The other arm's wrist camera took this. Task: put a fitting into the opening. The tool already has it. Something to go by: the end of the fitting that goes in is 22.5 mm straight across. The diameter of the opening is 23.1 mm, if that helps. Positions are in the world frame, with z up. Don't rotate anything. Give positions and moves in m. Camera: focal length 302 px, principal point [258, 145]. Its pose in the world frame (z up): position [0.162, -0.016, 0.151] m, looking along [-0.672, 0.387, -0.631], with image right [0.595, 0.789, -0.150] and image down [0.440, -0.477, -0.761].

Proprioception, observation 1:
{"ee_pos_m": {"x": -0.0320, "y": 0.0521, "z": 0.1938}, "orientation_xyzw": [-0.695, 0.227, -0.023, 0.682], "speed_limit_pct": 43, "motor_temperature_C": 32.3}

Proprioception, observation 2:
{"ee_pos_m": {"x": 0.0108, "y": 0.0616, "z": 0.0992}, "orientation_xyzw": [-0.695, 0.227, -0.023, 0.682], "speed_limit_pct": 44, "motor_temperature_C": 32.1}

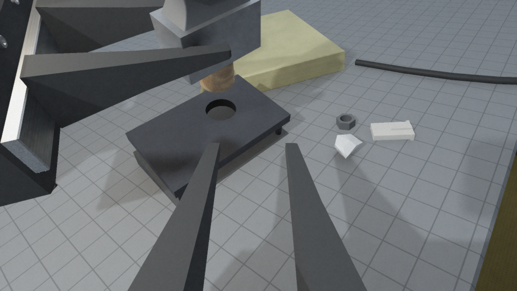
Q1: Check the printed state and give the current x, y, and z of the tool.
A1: {"x": 0.0108, "y": 0.0616, "z": 0.0992}
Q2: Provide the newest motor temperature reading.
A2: 32.1 C
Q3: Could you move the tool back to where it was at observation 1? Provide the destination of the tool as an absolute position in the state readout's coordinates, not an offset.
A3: {"x": -0.0320, "y": 0.0521, "z": 0.1938}
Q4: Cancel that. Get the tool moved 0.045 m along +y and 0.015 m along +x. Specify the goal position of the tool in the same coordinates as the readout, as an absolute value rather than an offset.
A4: {"x": 0.0258, "y": 0.1066, "z": 0.0992}
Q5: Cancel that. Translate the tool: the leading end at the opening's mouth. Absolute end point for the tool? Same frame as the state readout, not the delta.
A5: {"x": -0.0057, "y": 0.0657, "z": 0.0679}
